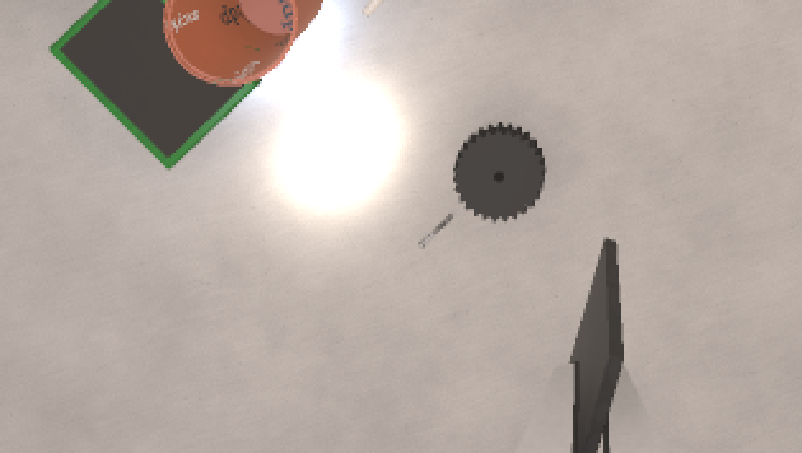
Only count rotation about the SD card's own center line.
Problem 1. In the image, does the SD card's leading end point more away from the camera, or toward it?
Away

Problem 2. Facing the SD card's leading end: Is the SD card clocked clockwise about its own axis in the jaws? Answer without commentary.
No

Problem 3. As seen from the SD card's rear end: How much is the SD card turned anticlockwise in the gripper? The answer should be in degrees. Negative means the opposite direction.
-16

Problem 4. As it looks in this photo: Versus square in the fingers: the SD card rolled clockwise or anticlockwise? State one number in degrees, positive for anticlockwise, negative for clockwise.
-16

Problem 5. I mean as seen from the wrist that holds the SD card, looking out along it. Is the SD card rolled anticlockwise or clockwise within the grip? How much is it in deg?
Clockwise, 16 deg
